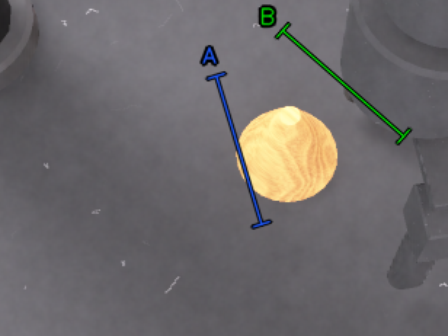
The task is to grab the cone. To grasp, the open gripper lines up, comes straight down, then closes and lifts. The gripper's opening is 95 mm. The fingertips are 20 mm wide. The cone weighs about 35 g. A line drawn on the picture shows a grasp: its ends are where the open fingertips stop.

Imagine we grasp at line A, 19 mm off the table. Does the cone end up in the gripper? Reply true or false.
false
